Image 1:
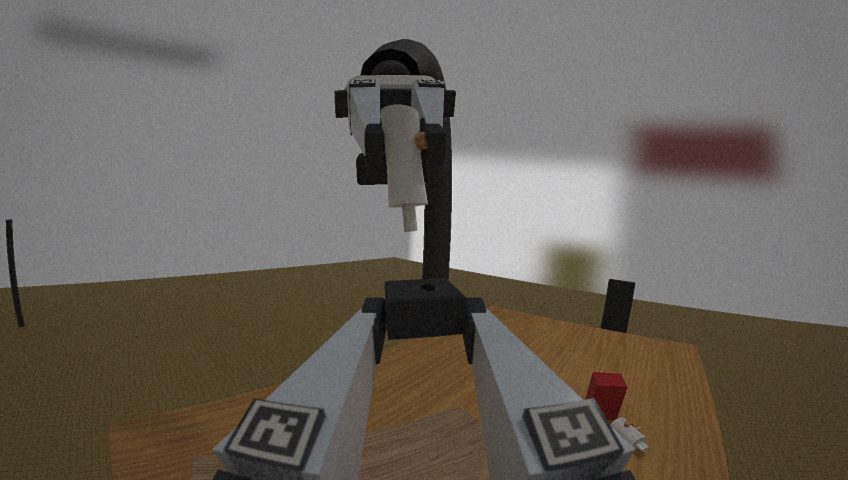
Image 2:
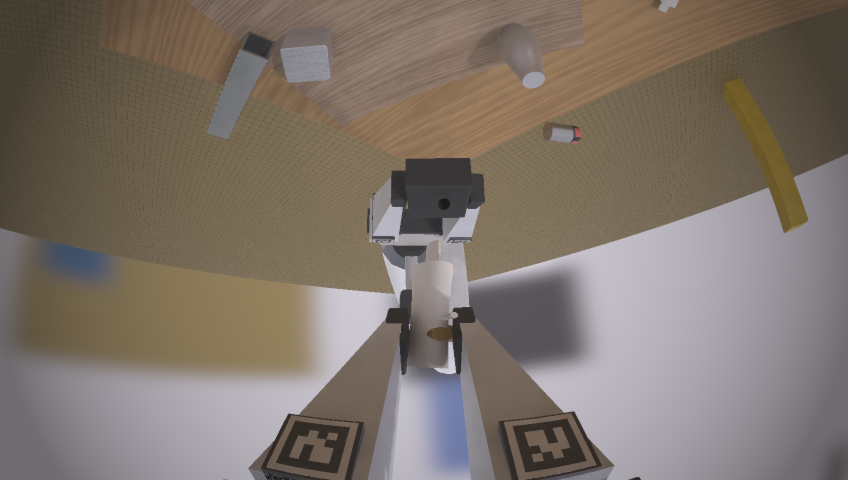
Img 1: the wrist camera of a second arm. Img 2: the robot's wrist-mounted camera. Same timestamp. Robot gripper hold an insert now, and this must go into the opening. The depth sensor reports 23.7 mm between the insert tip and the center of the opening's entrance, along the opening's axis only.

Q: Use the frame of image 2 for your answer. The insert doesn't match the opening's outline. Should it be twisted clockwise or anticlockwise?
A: anticlockwise
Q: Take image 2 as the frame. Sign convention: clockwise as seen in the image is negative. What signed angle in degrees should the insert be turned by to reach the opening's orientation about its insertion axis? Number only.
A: 25
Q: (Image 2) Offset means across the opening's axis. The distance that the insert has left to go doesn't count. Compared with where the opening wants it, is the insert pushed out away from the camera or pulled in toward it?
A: Pulled in
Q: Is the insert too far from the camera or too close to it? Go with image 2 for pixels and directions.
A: Too close to the camera, by 8 mm.
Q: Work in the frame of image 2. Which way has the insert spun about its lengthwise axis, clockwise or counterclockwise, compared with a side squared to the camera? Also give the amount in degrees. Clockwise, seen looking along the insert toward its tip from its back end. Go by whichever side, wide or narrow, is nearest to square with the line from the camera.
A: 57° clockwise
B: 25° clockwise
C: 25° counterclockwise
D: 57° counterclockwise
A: B
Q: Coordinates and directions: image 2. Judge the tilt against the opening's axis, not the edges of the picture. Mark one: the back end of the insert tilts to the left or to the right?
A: left
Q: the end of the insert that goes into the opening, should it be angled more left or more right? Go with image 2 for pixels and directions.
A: left
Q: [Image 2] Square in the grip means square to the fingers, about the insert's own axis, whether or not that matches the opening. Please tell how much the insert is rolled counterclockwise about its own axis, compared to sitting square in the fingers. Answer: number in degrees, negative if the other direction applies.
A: -26
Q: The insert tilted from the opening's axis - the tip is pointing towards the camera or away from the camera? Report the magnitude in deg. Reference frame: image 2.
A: 3° away
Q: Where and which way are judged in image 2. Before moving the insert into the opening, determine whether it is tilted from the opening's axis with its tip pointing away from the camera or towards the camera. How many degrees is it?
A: 3° away
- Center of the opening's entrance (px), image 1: (427, 287)
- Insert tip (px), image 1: (411, 231)
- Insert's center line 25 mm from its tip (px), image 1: (405, 175)
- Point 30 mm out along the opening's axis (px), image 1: (426, 216)
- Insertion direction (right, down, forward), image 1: [0.03, 1.00, 0.08]
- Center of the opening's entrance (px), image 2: (444, 204)
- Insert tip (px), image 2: (433, 244)
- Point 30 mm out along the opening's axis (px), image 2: (445, 262)
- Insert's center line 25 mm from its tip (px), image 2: (430, 297)
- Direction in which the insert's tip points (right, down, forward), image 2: [0.06, -0.92, 0.38]
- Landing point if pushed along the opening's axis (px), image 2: (432, 197)
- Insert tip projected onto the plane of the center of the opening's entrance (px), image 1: (412, 283)
